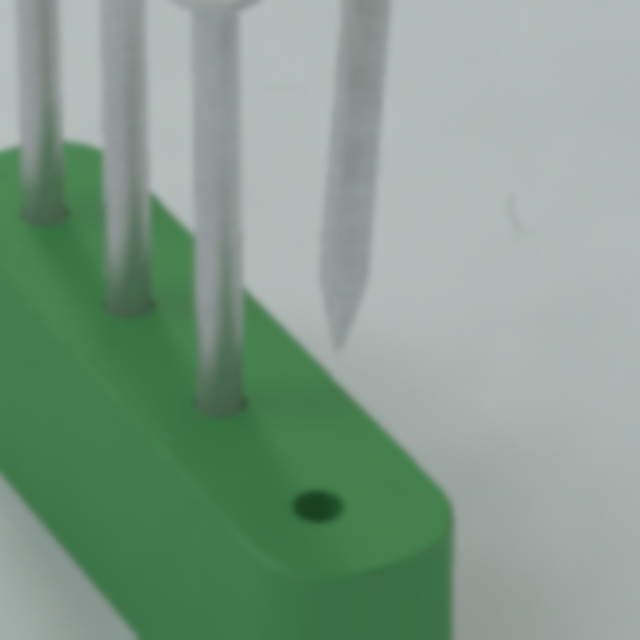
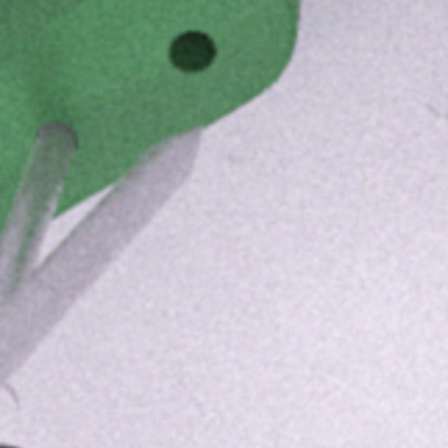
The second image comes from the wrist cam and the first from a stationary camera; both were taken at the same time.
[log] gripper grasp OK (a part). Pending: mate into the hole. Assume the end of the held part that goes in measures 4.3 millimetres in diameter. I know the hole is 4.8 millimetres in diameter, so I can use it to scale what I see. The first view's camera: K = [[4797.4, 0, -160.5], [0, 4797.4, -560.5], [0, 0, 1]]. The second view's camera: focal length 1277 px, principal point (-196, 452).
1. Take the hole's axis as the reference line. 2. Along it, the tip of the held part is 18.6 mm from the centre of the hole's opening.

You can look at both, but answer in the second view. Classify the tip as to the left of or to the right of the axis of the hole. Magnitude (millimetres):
2 mm right

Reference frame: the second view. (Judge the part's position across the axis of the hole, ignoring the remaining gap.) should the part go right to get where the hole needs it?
no

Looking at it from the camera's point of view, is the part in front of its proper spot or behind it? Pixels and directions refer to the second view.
front

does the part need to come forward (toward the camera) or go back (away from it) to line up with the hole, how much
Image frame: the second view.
back, 2 mm

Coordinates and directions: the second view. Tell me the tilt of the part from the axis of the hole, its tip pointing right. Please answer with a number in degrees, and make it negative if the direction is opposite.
17.5

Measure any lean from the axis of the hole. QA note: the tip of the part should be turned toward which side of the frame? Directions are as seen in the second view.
Left
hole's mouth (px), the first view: (317, 506)
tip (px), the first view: (337, 350)
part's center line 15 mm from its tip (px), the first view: (351, 182)
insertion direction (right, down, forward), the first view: [0.04, 0.91, 0.42]
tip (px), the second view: (200, 128)
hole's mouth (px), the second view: (192, 52)
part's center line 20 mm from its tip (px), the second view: (100, 237)
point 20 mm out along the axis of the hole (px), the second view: (168, 156)
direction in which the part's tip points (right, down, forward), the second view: [0.58, -0.59, 0.56]
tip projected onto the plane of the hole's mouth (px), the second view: (220, 33)
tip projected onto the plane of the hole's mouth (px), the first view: (337, 526)

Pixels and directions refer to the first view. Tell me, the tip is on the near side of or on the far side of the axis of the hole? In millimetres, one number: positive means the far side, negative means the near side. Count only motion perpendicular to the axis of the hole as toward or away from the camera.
-3

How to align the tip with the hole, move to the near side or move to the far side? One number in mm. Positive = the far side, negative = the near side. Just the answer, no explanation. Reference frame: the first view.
3

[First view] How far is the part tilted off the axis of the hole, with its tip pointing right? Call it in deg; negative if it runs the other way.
-4.6
